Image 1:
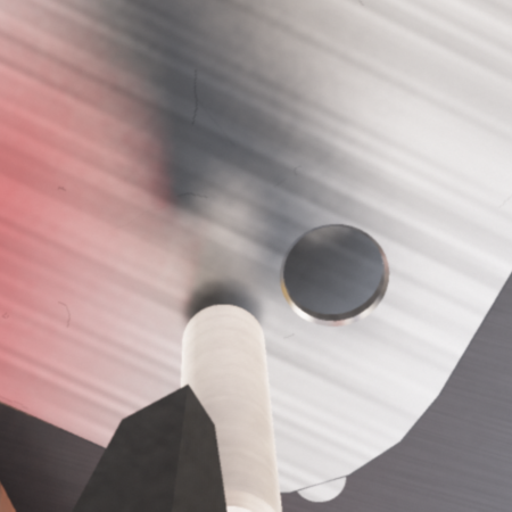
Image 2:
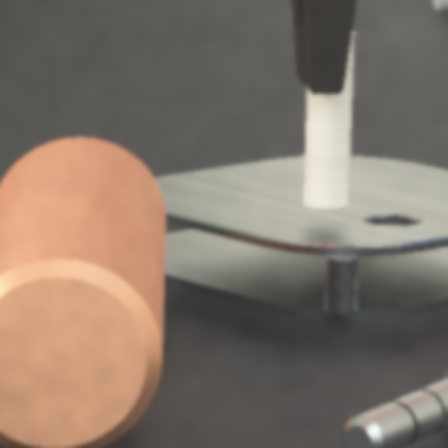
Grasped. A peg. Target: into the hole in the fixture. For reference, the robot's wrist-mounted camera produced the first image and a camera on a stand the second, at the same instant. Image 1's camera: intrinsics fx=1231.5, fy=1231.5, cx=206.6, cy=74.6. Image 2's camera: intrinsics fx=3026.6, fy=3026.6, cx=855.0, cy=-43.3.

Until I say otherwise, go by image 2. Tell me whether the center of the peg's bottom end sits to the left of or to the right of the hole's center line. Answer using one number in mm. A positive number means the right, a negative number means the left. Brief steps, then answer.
Tip at [325, 208], hole at [392, 220]
Gap along the axis ≈ 2.1 mm
Pushed straight in, it lands at [325, 220]
Its miss has a component of 67.4 px to the left
Scale that way ≈ 6.06 px/mm
Offset = 67.4 / 6.06 = 11.1 mm
Answer: -11.1
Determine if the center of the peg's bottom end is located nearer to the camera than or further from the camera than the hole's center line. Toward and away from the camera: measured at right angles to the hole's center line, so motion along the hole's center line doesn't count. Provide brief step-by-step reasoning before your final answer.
Image 2: tip at [325, 208], hole at [392, 220]
Image 1: tip at [223, 338], hole at [334, 275]
Let g be the gap along the axis, d the offset away from image 2's camera, and s the offset to the right in image 2
s ≈ -11.1 mm
In image 2 it looks 1.7 mm out along the axis: 0.98 g + 0.21 d = 1.7
In image 1 it looks 3.1 mm out along the axis: 0.4 g - 0.91 d - 0.08 s = 3.1
Solving: g = 2.1 mm, d = -1.5 mm
Answer: Nearer
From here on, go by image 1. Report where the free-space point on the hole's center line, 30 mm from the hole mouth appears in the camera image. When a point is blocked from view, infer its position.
[380, 454]
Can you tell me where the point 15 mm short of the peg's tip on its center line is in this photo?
[225, 425]
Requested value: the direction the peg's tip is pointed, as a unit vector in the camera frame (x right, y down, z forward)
[0.00, -0.24, 0.97]
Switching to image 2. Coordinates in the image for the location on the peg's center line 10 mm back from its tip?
[327, 149]
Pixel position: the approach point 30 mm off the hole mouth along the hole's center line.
[399, 43]
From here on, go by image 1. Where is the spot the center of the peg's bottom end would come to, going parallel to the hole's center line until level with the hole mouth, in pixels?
[223, 328]
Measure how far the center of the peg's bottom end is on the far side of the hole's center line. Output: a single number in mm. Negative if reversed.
3.7
